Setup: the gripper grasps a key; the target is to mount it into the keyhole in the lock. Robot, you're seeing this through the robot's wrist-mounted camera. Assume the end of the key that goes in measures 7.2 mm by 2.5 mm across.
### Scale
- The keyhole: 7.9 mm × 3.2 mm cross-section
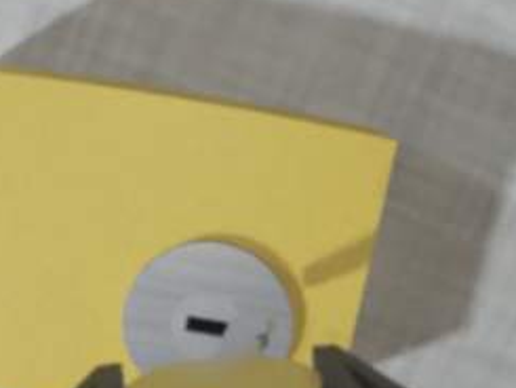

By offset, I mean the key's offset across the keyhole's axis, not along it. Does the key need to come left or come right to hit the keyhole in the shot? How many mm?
Left, 9.1 mm
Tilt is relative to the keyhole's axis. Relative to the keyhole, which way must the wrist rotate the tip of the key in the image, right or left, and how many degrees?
Left, 7 degrees
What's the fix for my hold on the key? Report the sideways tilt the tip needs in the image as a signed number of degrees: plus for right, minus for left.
-7°
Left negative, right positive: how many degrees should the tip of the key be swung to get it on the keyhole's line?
-7°
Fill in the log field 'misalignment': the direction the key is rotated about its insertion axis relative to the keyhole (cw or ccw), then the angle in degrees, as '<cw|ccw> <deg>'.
ccw 14
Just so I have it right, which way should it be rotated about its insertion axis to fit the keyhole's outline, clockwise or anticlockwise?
Clockwise
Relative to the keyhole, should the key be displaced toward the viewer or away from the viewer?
Away from the viewer
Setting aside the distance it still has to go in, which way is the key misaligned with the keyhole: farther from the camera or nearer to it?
Nearer
